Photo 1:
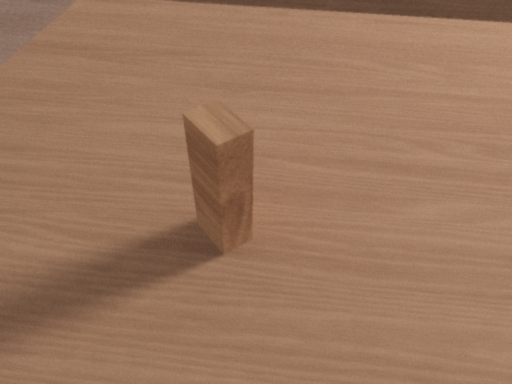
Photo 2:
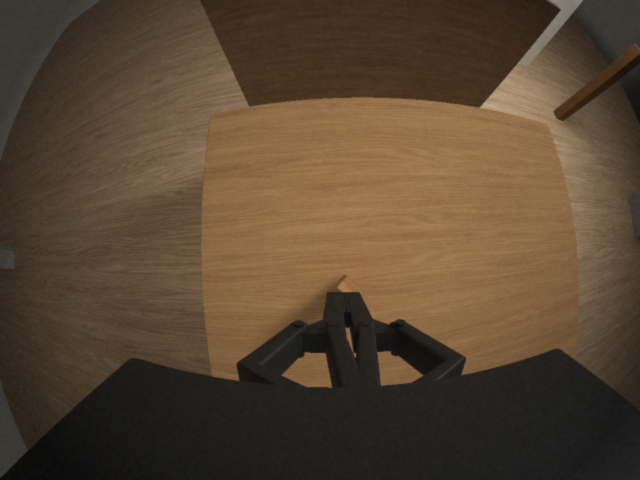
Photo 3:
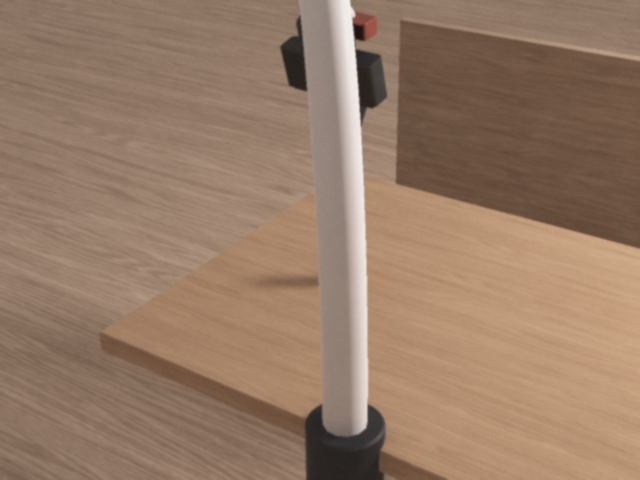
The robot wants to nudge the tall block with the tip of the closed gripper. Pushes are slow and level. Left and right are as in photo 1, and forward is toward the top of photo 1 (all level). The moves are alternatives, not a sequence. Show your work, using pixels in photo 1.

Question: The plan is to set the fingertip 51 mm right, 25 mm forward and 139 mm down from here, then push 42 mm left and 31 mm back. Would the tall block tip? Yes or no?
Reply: Center of mass: (221, 183)
Path: (295, 107) to (202, 147)
The push is 57 mm up, and the edge of the base is 9 mm past the center of mass.
Tipping takes table friction over about 0.2, and most tables have more.
Answer: Yes

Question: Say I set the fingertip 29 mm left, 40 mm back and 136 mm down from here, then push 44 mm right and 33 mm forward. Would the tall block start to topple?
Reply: Center of mass: (221, 183)
Path: (88, 198) to (217, 142)
The push is 60 mm up, and the edge of the base is 9 mm past the center of mass.
Tipping takes table friction over about 0.1, and most tables have more.
Answer: Yes.
